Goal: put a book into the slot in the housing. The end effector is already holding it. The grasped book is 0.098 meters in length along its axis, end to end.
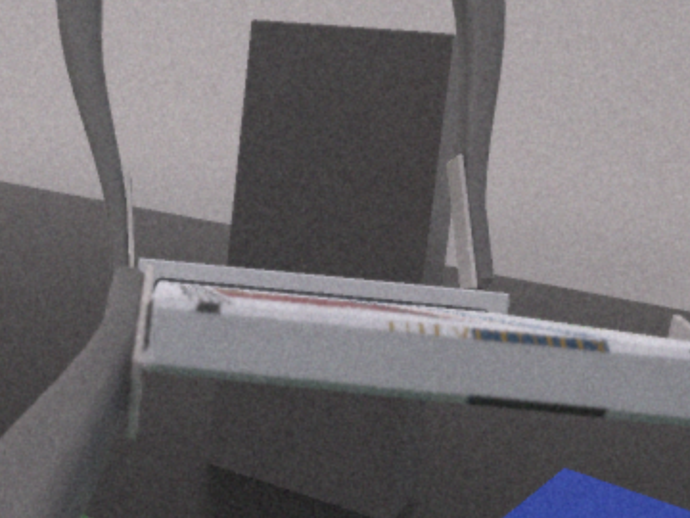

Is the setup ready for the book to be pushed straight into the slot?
Yes. It's lined up and straight, so guide it straight in.
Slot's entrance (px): [319, 314]
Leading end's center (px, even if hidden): [325, 315]
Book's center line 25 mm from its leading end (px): [350, 323]
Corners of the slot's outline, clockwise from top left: [154, 276], [491, 309], [488, 352], [150, 319]
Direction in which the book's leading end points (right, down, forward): [0.03, 0.10, 0.99]
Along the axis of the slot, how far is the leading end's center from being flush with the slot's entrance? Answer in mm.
Unclear when looking along the axis: about 2 to 23 mm. A look from the side would help.
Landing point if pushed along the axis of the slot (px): [320, 313]
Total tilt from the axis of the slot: 0°
